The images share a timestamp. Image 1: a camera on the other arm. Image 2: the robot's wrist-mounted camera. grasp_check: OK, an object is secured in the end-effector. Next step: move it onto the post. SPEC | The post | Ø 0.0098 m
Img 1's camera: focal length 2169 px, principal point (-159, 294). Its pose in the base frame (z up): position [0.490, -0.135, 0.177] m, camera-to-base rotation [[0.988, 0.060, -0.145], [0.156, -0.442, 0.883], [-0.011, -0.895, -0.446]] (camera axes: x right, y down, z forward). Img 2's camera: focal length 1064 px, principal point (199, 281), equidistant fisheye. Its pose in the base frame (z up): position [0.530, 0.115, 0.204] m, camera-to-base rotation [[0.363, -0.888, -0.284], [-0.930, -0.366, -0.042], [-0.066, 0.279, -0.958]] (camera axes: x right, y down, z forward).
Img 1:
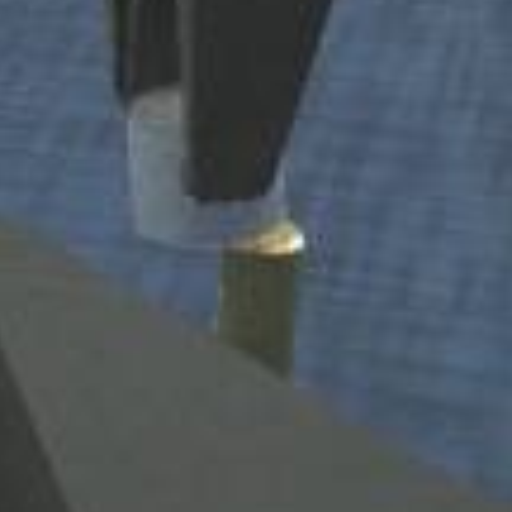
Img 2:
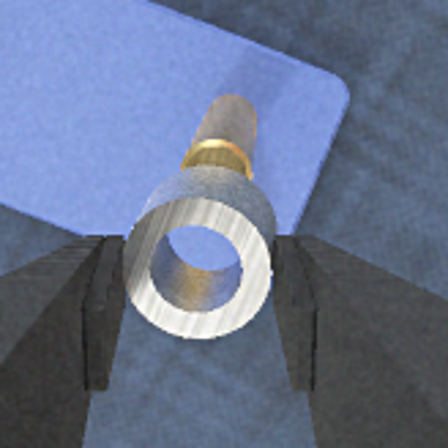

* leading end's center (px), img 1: (209, 218)
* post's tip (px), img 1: (264, 231)
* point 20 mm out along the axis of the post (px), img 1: (276, 76)
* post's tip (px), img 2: (215, 176)
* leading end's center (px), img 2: (209, 230)
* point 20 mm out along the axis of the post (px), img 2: (206, 208)
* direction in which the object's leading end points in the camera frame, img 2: [0.12, -0.37, 0.92]
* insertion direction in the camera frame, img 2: [0.07, -0.28, 0.96]
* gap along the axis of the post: 2.1 mm
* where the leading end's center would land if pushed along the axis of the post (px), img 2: (210, 226)
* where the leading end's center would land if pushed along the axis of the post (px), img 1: (208, 234)

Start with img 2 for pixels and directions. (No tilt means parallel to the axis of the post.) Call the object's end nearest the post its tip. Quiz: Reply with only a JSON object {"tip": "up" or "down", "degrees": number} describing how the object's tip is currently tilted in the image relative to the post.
{"tip": "up", "degrees": 6}

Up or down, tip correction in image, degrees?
Down 6°

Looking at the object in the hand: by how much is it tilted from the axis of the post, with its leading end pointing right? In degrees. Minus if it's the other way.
3

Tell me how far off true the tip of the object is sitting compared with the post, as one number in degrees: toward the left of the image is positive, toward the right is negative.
-3°

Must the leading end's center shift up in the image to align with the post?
yes

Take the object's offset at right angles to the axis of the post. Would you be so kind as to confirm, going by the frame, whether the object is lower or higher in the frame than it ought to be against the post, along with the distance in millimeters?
Lower, 6.9 mm

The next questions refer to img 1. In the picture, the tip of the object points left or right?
right
